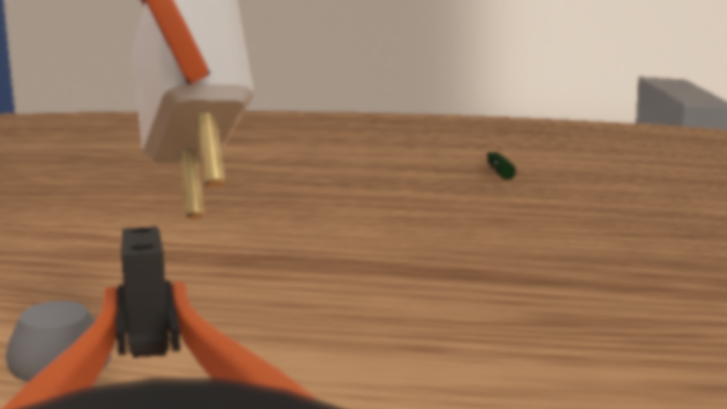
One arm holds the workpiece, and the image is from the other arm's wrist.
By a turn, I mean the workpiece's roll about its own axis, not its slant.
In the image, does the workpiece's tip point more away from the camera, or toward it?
Toward

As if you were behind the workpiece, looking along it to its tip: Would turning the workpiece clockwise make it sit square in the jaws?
Yes

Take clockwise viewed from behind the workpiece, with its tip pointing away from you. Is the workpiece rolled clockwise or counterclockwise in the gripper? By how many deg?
14° counterclockwise

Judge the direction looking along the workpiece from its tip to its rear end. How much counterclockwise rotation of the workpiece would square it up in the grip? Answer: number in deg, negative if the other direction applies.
14
